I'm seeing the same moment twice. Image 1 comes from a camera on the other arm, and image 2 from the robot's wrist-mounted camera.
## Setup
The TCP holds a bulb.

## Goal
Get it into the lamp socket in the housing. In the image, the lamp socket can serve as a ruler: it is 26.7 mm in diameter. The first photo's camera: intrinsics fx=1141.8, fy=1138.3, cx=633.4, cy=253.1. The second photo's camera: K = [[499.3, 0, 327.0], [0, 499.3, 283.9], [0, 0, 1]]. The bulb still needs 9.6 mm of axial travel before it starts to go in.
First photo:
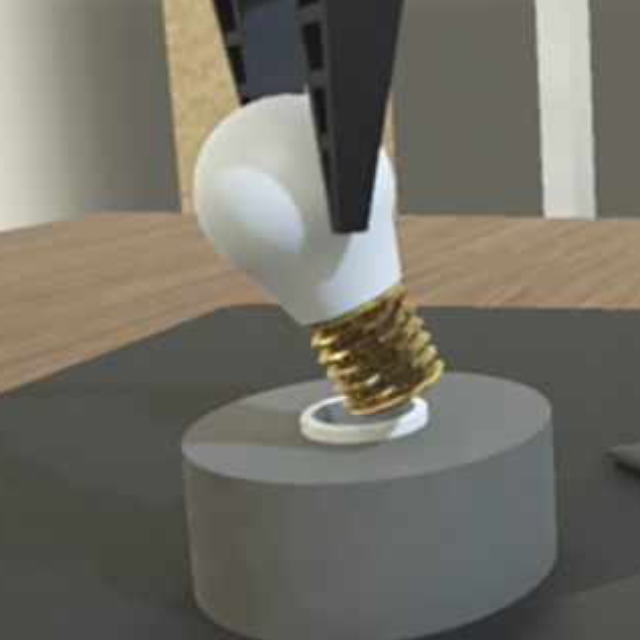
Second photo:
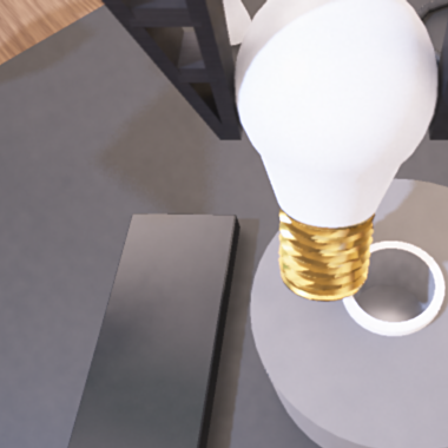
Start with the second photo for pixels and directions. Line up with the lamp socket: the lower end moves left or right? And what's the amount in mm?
Right, 21.2 mm

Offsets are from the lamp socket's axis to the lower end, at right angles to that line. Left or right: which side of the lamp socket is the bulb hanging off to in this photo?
left

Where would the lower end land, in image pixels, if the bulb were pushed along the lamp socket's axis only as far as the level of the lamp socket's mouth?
(324, 289)

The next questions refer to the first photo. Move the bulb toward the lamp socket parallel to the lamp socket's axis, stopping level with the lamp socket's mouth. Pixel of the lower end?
(399, 429)

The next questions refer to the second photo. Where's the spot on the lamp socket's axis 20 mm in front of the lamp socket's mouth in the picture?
(398, 250)

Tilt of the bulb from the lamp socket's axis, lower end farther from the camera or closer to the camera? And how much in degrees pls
Closer, 21 degrees

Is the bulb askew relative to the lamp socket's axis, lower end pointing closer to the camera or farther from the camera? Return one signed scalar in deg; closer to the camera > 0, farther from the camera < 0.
21

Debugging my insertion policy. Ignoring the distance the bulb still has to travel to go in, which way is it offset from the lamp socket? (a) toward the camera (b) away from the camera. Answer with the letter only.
a

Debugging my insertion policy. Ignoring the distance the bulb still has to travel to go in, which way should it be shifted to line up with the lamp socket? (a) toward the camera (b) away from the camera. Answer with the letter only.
b

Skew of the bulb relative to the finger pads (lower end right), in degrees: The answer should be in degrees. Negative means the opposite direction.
-3

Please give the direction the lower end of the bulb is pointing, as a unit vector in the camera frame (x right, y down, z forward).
[-0.06, 0.75, 0.66]

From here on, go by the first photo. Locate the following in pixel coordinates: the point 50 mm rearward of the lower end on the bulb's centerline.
(304, 207)

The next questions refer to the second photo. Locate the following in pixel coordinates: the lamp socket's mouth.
(392, 283)

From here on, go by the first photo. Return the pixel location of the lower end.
(397, 391)

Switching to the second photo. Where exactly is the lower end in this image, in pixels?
(323, 274)

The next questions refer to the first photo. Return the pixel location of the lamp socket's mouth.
(364, 409)

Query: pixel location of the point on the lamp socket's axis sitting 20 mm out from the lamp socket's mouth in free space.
(359, 335)

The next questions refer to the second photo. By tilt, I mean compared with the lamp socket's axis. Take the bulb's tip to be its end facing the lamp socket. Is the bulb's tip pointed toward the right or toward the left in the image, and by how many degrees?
Toward the left, 5°

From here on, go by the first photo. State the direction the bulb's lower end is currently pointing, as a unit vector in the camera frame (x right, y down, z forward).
[0.38, 0.89, 0.26]

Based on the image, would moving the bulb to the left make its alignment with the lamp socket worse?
No

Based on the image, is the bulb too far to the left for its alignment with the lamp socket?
No

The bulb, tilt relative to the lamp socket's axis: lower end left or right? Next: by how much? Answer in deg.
Right, 22 degrees

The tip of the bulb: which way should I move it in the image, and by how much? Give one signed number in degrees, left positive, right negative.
22°
